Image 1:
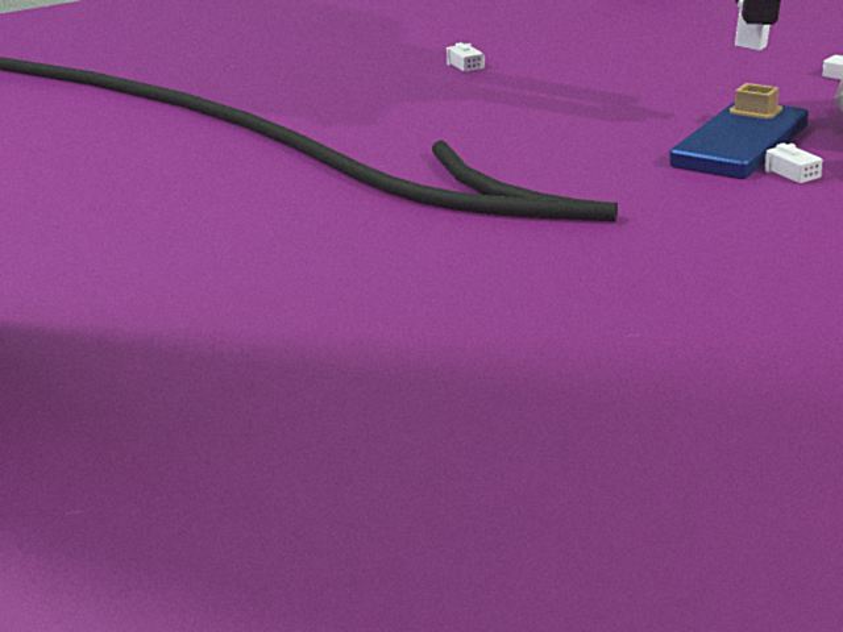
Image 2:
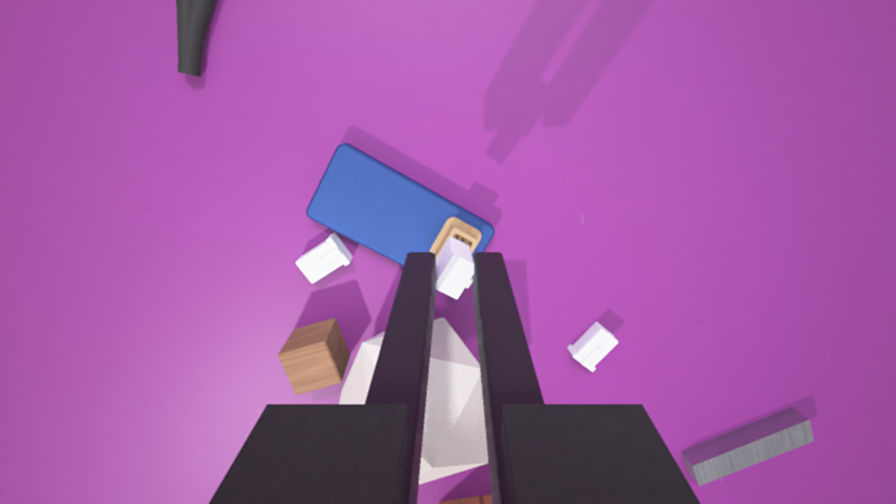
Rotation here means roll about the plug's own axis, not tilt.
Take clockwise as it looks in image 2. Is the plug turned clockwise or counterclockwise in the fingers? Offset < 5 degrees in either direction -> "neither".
clockwise
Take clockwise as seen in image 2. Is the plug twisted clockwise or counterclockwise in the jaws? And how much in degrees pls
clockwise, 30 degrees
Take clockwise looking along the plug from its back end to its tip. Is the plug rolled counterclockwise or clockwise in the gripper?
clockwise
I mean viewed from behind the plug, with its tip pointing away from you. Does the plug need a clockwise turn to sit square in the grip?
no
